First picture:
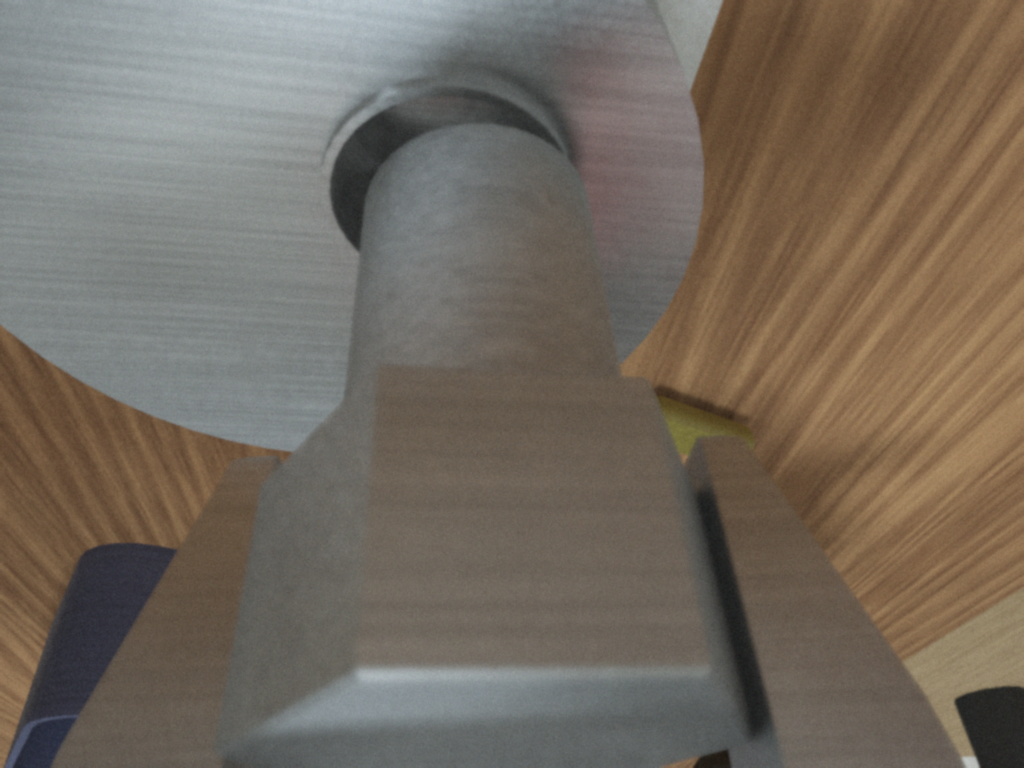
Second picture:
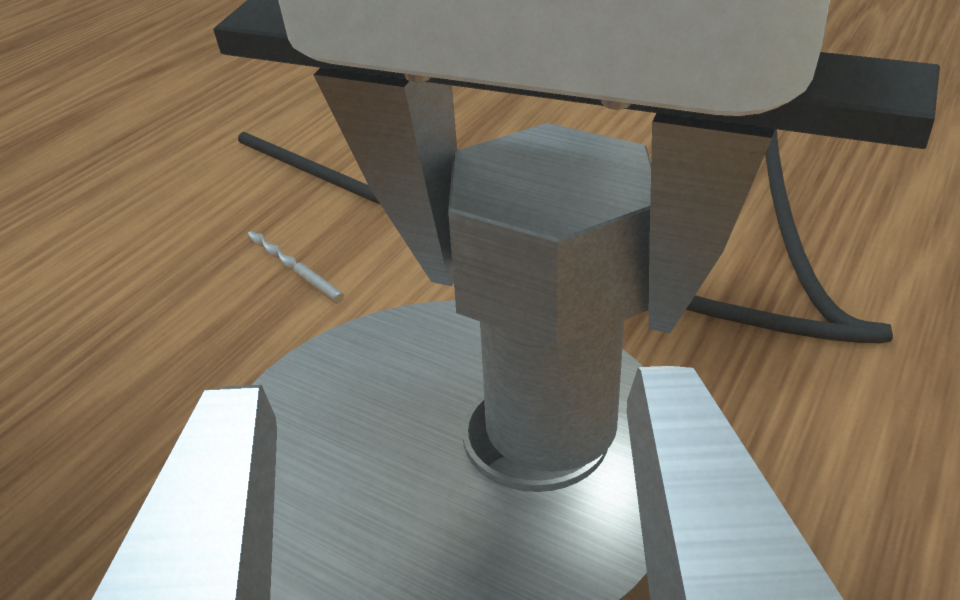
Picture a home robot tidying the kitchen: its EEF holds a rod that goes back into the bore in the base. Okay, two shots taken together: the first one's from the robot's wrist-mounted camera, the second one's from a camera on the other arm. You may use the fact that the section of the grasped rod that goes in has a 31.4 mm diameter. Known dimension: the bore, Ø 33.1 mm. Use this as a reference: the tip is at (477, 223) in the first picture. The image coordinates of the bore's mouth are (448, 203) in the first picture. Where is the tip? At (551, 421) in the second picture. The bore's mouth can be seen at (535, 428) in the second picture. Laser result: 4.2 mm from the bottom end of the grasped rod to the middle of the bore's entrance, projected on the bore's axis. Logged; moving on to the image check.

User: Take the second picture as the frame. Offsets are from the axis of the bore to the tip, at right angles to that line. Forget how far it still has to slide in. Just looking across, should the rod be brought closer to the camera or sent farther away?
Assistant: farther away
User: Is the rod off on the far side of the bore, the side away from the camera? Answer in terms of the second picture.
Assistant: No
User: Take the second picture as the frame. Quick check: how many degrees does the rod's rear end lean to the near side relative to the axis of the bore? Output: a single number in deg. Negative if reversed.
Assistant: 0
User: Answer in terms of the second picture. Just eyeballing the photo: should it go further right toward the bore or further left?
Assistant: It should go further left.
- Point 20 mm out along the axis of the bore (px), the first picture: (448, 303)
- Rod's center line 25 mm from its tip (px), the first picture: (483, 360)
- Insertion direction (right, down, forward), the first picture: [-0.05, -0.79, 0.62]
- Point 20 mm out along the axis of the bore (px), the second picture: (535, 367)
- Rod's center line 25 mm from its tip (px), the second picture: (551, 341)
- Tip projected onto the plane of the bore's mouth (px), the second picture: (551, 434)
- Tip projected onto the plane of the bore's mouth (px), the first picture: (477, 204)
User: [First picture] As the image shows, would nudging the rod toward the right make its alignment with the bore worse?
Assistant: Yes
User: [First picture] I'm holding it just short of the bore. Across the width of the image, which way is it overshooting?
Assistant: To the right.
